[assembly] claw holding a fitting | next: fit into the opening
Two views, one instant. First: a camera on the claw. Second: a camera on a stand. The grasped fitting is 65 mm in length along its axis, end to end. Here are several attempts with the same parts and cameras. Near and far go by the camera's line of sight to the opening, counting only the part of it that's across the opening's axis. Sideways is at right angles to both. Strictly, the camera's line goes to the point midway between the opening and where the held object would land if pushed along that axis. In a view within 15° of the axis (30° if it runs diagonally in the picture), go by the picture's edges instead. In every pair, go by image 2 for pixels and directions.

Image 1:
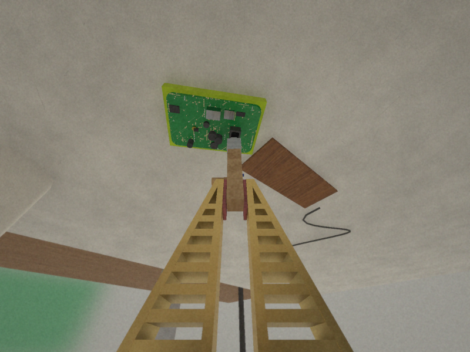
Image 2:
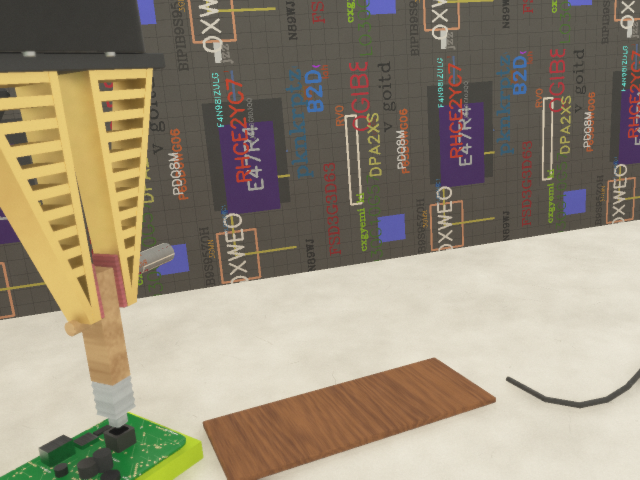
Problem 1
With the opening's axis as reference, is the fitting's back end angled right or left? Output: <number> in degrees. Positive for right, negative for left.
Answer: 0
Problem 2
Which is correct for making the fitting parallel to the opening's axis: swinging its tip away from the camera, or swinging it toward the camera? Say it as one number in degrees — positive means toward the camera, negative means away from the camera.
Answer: 0
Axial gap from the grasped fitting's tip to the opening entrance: 4 mm

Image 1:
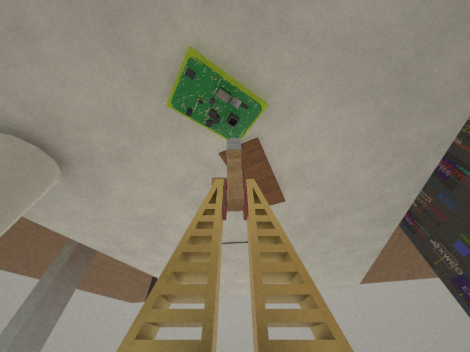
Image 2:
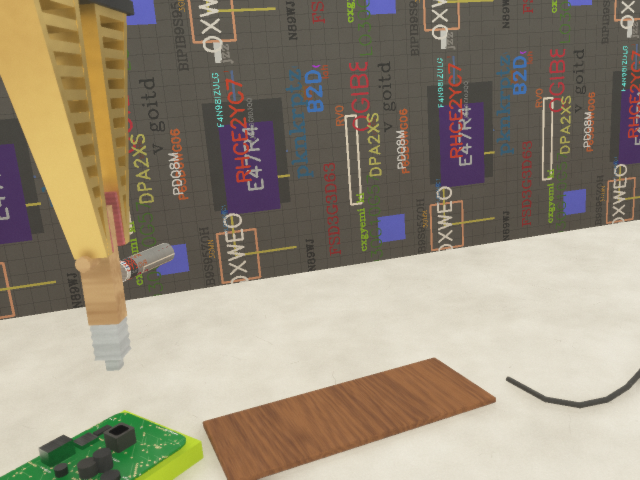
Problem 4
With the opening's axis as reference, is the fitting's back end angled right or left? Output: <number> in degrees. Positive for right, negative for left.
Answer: 1
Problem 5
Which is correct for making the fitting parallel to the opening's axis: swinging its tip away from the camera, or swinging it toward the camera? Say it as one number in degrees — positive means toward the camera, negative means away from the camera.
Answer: -1
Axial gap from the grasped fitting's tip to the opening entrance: 28 mm

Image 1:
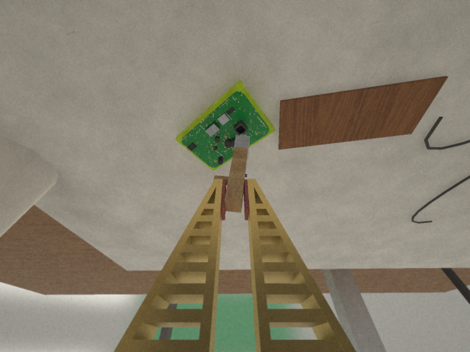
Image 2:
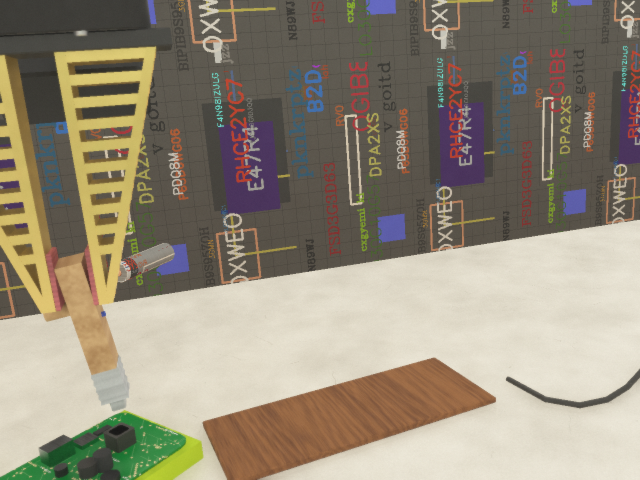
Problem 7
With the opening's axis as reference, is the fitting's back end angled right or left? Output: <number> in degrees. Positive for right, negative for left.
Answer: -7
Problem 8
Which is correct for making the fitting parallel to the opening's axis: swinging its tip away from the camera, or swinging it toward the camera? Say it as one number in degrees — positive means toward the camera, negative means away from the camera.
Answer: 4
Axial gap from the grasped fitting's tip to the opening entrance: 11 mm
